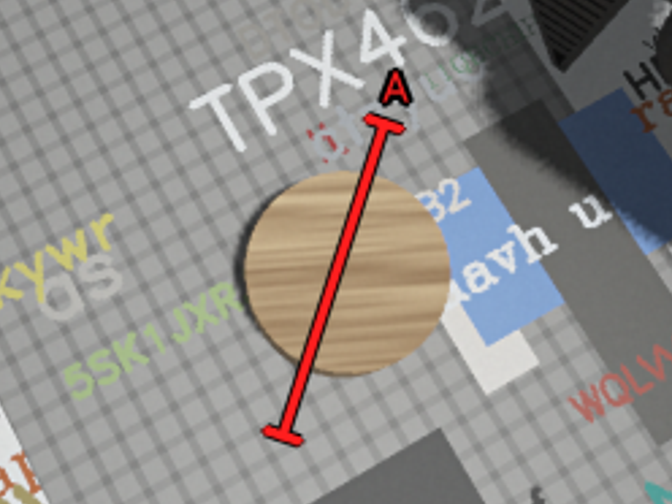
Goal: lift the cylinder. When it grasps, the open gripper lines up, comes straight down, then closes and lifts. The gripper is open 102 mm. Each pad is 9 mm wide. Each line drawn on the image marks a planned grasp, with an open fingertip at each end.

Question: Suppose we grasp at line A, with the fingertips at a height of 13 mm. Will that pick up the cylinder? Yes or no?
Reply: Yes
